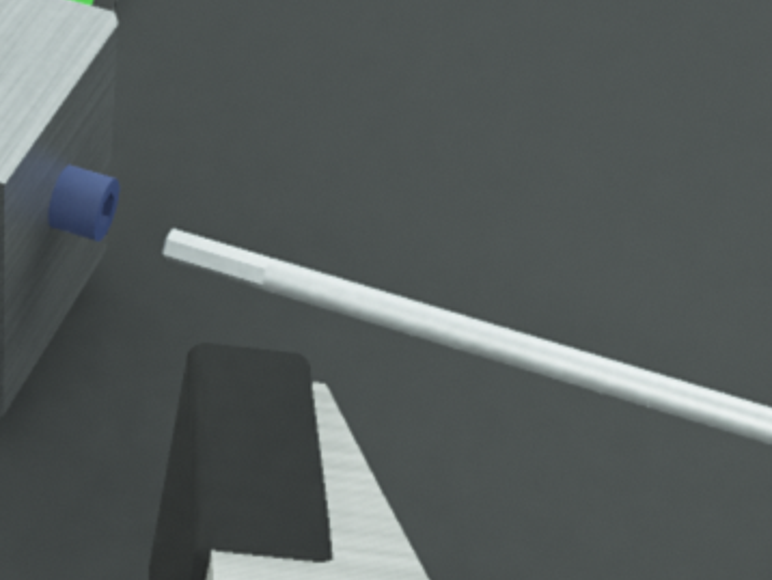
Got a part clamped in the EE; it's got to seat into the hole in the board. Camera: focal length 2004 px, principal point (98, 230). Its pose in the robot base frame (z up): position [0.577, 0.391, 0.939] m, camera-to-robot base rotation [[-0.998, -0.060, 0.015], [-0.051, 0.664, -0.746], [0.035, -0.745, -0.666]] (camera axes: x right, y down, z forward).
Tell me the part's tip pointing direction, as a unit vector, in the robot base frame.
[0.94, -0.34, 0.00]
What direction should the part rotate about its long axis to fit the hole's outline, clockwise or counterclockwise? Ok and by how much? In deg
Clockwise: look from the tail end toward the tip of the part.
Hard to tell from this view: probably between 4° clockwise and 28° counterclockwise. A closer look or another angle would help.
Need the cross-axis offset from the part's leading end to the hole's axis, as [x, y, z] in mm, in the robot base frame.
[0.4, 1.2, 3.1]
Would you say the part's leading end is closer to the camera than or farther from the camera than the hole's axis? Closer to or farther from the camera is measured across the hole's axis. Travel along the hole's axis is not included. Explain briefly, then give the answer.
Tip at (167, 243), hole at (106, 210)
Gap along the axis ≈ 5.8 mm
Pushed straight in, it lands at (110, 226)
Its miss has a component of 8.5 px farther from the camera
Scale that way ≈ 2.76 px/mm
Offset = 8.5 / 2.76 = 3.1 mm
=> Farther
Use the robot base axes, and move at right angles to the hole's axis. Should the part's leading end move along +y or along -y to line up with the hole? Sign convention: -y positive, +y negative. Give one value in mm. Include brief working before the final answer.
Move down in the image ≈ -1.4 mm, along [0.23, 0.65, -0.73]
Move farther from the camera ≈ -3.1 mm, along [-0.25, -0.69, -0.69]
y: -1.4 × 0.65 + -3.1 × -0.69 = 1.2 mm
=> -1.2
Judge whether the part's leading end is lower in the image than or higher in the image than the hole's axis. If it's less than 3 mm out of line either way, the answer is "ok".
ok
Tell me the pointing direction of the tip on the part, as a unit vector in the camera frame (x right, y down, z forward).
[-0.92, -0.28, 0.27]
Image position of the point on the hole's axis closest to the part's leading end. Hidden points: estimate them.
(164, 227)
